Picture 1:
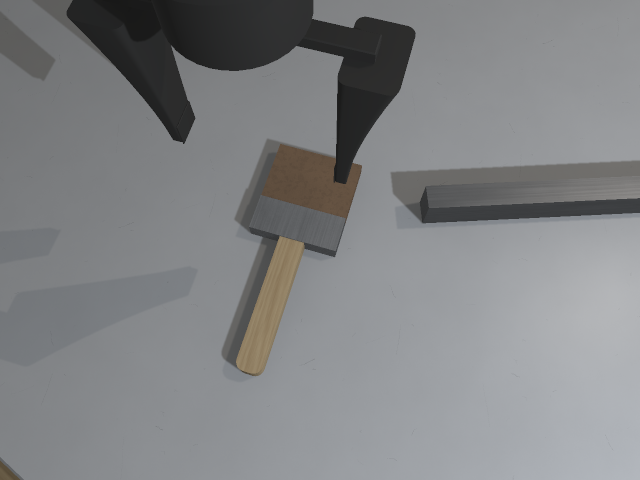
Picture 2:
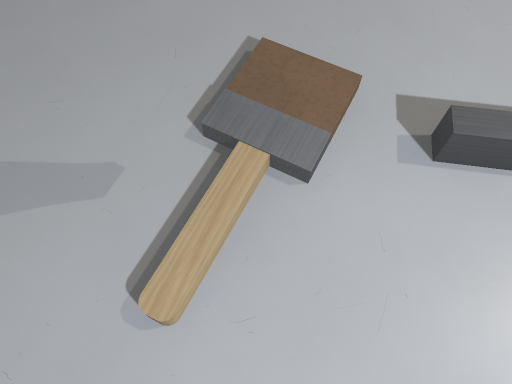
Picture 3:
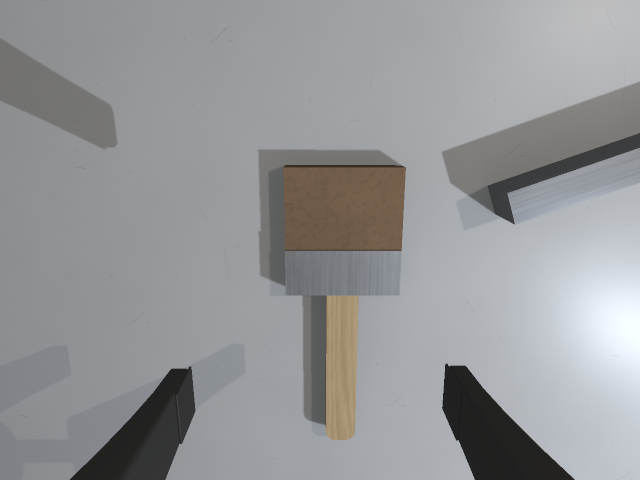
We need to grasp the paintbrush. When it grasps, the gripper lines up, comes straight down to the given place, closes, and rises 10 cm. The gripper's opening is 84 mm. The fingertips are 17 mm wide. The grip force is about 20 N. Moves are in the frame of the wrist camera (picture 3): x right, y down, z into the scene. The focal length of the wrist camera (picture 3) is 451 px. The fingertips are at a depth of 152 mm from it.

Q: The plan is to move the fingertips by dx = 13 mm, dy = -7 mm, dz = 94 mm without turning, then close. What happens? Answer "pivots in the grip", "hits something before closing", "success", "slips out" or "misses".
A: misses
